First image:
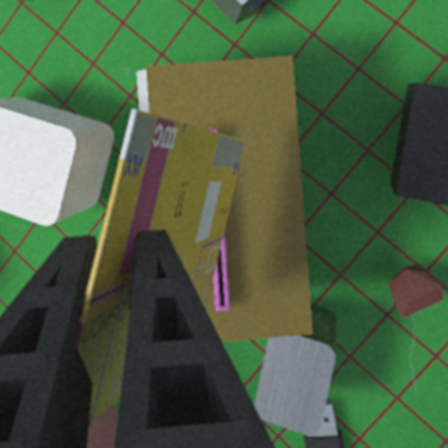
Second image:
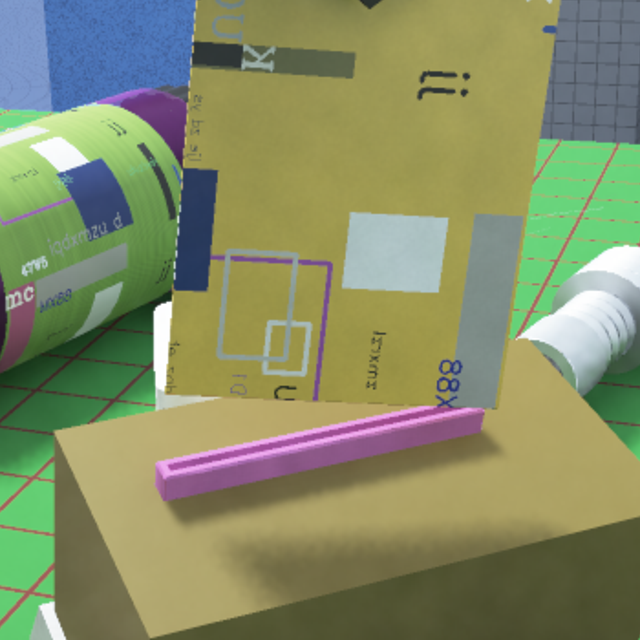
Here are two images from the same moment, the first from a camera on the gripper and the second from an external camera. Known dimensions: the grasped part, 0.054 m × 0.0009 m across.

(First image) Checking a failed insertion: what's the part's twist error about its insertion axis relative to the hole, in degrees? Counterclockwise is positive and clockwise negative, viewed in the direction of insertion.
-17°

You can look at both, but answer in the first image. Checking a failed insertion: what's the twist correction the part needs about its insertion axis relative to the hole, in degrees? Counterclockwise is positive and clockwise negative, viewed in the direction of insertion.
17°

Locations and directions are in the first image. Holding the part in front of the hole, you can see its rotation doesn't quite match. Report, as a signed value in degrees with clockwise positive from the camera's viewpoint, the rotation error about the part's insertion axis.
+17 degrees

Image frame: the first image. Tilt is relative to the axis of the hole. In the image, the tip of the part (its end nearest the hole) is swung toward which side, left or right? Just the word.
right

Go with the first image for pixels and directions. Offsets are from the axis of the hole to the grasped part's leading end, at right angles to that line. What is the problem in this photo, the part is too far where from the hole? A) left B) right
B

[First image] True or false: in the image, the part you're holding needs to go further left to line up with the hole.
True

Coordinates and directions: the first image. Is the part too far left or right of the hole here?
right

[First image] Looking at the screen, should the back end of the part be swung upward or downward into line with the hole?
downward

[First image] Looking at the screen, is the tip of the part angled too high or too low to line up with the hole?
Too low

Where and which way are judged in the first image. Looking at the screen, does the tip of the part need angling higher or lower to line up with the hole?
Higher

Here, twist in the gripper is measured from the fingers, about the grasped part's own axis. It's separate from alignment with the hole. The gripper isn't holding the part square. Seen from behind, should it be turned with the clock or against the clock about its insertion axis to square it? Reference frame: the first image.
It should be turned against the clock.
